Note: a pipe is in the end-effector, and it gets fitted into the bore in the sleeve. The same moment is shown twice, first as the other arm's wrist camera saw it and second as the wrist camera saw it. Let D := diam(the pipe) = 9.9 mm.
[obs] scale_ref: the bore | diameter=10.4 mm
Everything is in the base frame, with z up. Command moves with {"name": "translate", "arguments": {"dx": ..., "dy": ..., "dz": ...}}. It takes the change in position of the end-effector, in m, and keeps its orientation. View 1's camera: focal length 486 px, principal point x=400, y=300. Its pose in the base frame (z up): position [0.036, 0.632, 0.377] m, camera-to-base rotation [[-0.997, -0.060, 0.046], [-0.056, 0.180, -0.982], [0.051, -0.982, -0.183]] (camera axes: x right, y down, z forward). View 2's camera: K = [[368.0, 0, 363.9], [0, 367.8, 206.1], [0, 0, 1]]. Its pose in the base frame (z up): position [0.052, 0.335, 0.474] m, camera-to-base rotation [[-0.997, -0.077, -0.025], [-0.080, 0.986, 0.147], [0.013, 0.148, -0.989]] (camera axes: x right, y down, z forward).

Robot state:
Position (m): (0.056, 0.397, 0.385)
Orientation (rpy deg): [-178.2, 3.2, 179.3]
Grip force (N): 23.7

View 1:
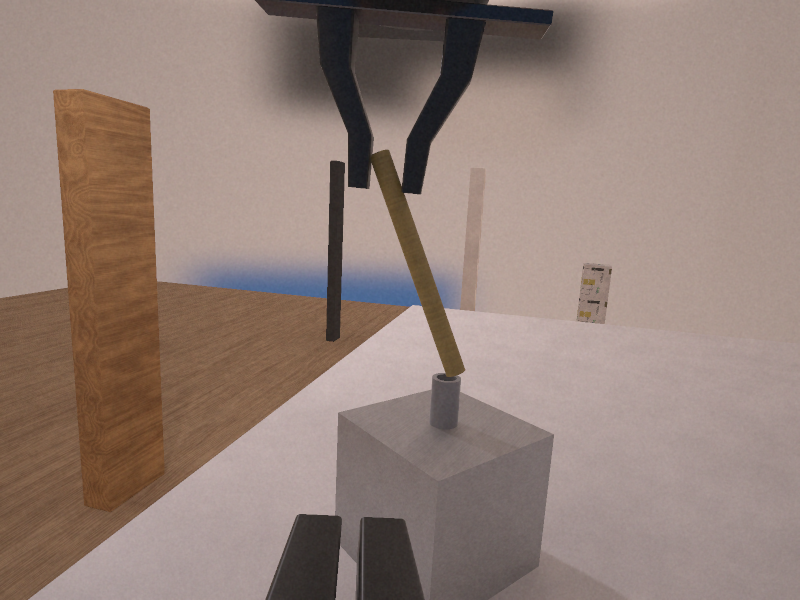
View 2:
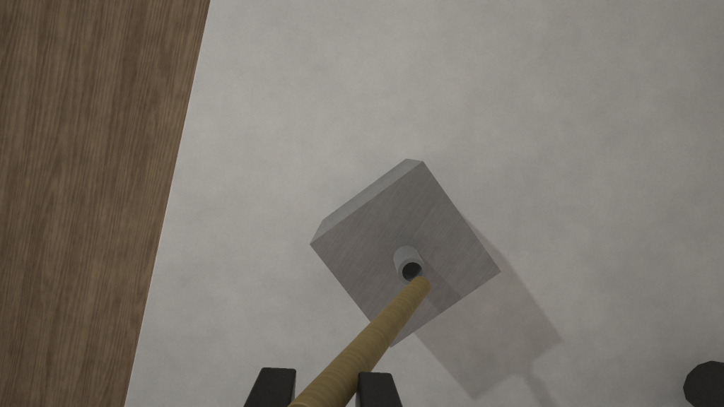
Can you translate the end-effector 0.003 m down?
{"name": "translate", "arguments": {"dx": 0.000, "dy": 0.000, "dz": -0.003}}
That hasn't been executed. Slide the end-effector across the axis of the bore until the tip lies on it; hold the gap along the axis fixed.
{"name": "translate", "arguments": {"dx": 0.004, "dy": -0.005, "dz": 0.000}}
